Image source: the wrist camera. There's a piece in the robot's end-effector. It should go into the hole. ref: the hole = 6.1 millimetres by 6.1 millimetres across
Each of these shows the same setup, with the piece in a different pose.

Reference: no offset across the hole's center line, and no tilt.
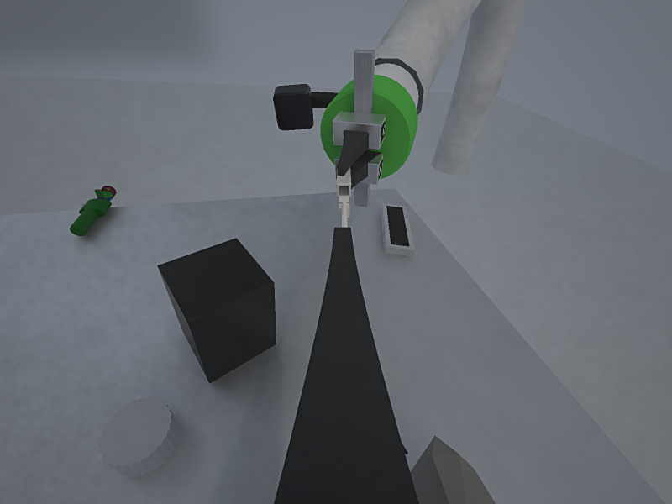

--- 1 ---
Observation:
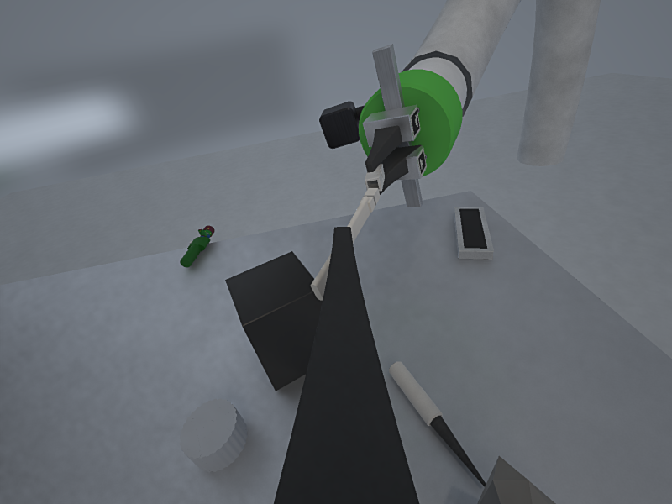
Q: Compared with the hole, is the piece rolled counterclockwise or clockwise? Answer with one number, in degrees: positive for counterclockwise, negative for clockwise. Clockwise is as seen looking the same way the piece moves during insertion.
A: -1
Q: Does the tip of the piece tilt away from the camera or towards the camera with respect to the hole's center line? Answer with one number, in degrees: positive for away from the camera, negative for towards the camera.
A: -14
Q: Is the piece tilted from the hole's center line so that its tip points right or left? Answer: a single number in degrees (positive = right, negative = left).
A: 10
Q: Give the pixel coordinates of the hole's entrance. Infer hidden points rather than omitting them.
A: (373, 185)
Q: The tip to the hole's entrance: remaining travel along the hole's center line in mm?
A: 14.7 mm
